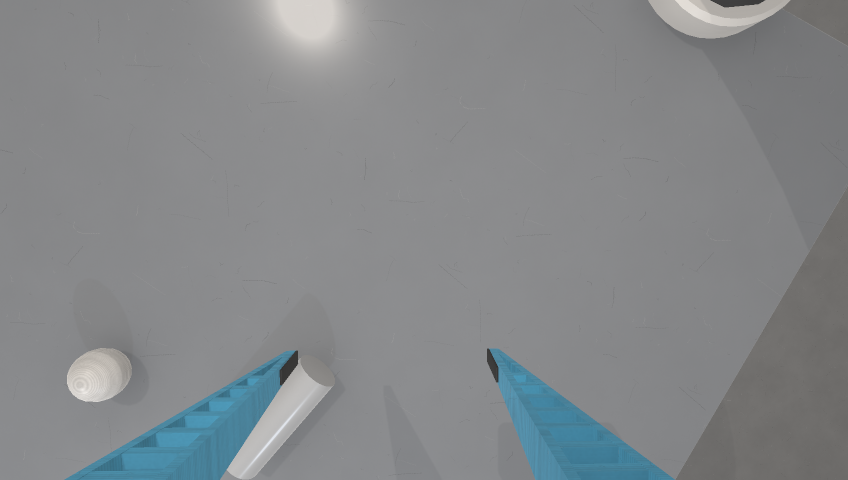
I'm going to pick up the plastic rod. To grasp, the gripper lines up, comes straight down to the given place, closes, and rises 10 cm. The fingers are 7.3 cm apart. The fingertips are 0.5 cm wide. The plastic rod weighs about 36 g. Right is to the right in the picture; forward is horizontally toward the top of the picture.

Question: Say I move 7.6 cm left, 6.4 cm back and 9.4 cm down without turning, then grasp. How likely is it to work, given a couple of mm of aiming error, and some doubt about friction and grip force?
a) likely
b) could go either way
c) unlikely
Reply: a

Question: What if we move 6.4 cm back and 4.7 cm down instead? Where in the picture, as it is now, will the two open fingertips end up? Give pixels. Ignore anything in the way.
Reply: (327, 445) and (470, 443)

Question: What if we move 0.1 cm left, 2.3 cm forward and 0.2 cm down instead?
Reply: (294, 296) and (483, 294)
